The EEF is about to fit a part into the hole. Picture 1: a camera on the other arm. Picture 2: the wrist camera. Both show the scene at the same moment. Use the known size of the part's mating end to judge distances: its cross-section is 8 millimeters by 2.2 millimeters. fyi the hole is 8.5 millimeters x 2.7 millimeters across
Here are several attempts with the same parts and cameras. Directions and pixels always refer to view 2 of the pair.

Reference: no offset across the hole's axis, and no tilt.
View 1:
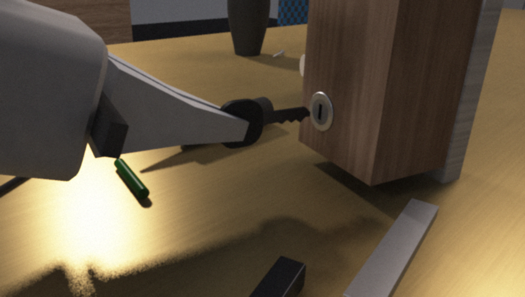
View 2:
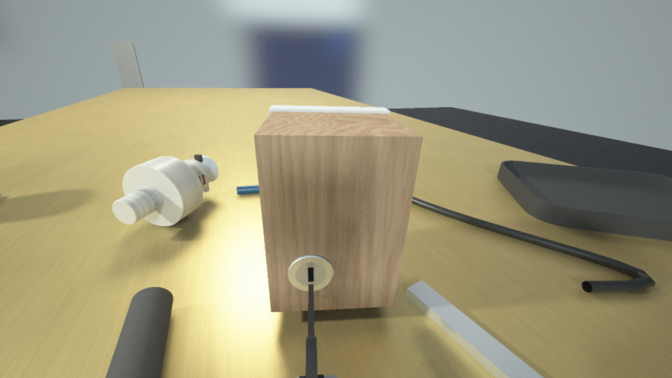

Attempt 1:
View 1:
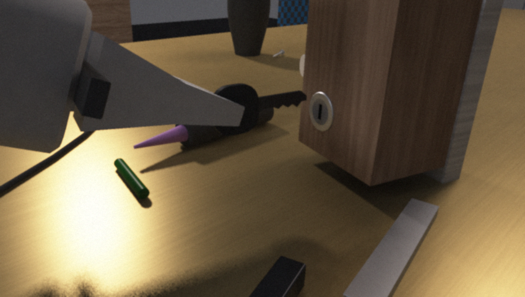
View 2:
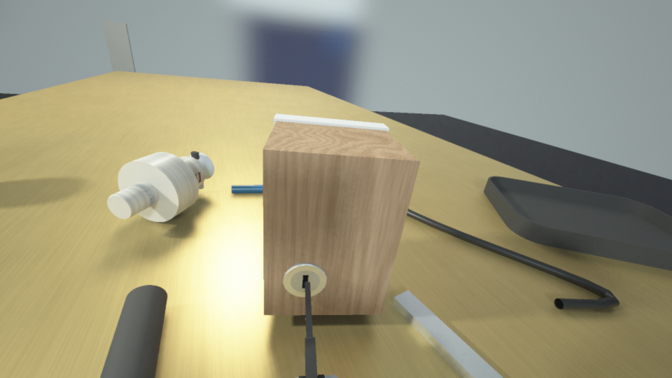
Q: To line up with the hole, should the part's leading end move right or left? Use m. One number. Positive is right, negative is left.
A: -0.0010

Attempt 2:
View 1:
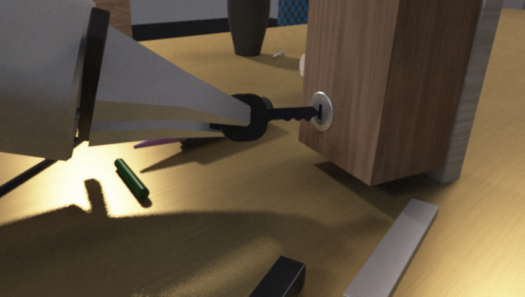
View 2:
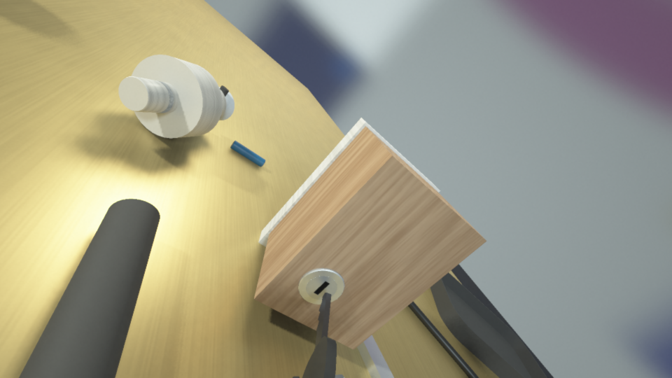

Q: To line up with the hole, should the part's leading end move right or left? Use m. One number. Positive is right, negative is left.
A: -0.0016

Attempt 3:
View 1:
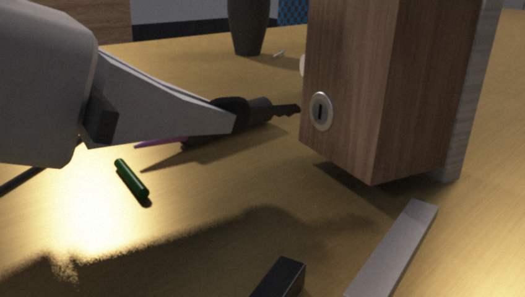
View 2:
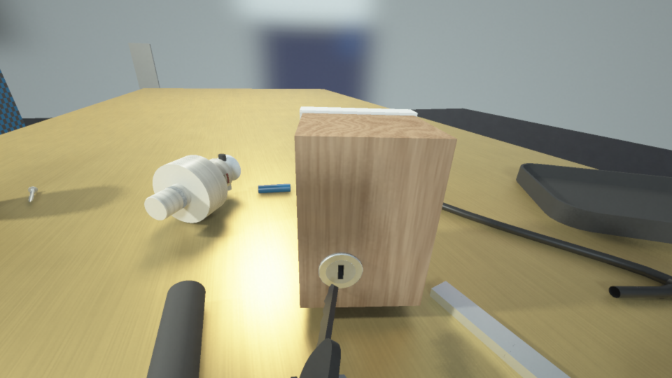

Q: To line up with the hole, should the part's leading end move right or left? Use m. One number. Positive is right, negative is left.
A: 0.0042

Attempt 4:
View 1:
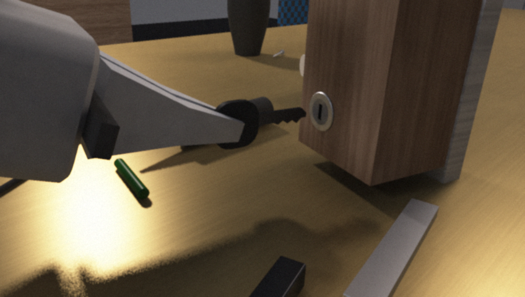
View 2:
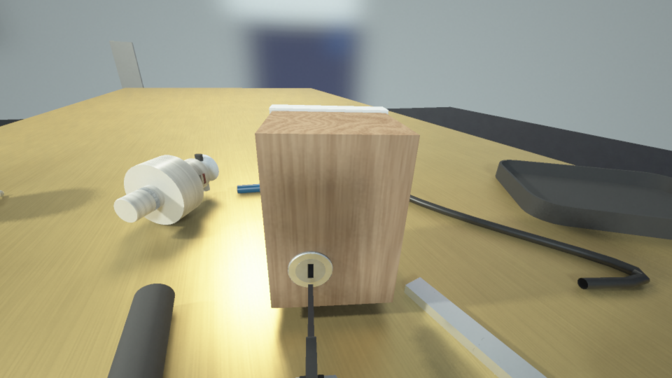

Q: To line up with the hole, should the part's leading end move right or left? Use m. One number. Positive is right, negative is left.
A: 0.0001
